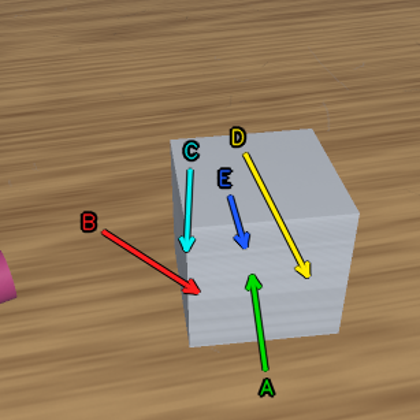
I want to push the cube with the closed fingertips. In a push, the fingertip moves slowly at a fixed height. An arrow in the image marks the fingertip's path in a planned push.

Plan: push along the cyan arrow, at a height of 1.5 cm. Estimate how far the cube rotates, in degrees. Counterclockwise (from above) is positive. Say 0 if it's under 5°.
39
